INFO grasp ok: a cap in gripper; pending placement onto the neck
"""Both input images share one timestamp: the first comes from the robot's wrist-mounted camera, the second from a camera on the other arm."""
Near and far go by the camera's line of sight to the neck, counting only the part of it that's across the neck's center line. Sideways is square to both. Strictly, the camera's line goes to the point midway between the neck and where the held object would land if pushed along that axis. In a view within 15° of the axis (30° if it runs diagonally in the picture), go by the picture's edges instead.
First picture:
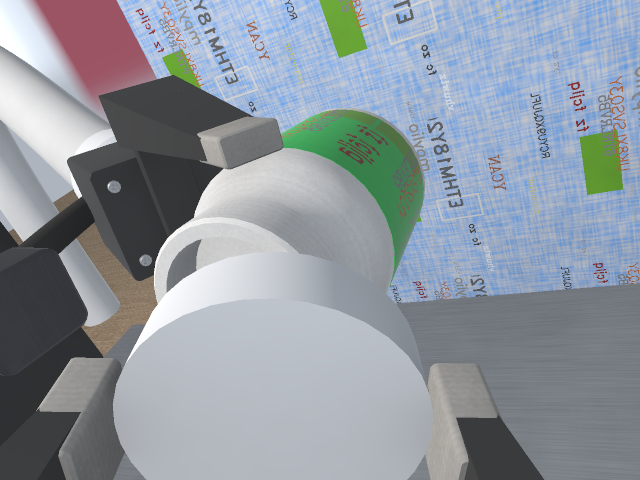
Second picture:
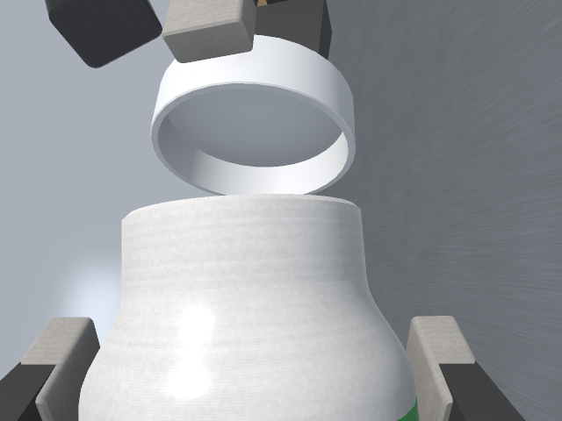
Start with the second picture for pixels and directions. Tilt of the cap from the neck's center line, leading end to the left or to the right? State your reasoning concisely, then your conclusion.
Leading end at (253, 154)
10 mm back along its center line: (256, 123)
If it were straight, that would be at (251, 117)
The difference has a component of 4.4 px to the right
At about 3.79 px/mm, that's 4.4 / 3.79 = 1.2 mm
Its rear end leans asin(1.2 / 10) = 7° that way, so its leading end points to the left
Final answer: Left

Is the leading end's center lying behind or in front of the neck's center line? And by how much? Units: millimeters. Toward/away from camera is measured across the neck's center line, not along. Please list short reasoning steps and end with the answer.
The second picture: leading end at (253, 154), neck at (244, 215)
The first picture: leading end at (280, 371), neck at (237, 311)
Let g be the gap along the axis, d the offset away from the second picture's camera, and s the offset to the right in the second picture
s ≈ 2.8 mm
In the second picture it looks 15.6 mm out along the axis: 0.99 g - 0.14 d = 15.6
In the first picture it looks 13.5 mm across the axis (right is positive): 0.59 d + 0.81 s = 13.5
Solving: g = 18.4 mm, d = 19.0 mm
Final answer: Behind, 19.0 mm

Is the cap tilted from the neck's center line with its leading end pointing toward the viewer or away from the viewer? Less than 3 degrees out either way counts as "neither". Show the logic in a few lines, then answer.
Leading end at (253, 154)
10 mm back along its center line: (256, 123)
If it were straight, that would be at (251, 117)
The difference has a component of 4.2 px away from the viewer
At about 1.37 px/mm, that's 4.2 / 1.37 = 3.1 mm
Its rear end leans asin(3.1 / 10) = 18° that way, so its leading end points toward the viewer
Final answer: Toward

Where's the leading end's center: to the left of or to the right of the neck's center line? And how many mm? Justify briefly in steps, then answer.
Leading end at (253, 154), neck at (244, 215)
Gap along the axis ≈ 18.5 mm
Pushed straight on, it lands at (257, 226)
Its miss has a component of 12.3 px to the right
Scale that way ≈ 4.4 px/mm
Offset = 12.3 / 4.4 = 2.8 mm
Final answer: Right, 2.8 mm
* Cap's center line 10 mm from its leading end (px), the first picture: (276, 412)
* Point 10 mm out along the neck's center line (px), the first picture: (215, 336)
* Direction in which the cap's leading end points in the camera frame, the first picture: [0.00, -0.46, 0.89]
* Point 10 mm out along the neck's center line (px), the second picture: (242, 168)
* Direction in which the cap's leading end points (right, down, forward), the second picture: [-0.04, 0.89, -0.46]
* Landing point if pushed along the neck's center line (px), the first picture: (313, 317)

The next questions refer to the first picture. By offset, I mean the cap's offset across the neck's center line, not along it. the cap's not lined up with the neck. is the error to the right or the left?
to the right

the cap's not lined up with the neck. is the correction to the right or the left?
to the left
